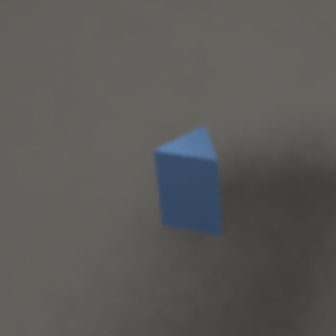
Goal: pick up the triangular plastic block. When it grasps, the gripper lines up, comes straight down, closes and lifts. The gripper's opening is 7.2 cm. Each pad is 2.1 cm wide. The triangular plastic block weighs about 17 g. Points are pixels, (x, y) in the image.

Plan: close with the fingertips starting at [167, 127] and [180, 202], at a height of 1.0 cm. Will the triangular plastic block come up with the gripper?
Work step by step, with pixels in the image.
Way in: a finger hits the triangular plastic block at [177, 154].
Answer: No
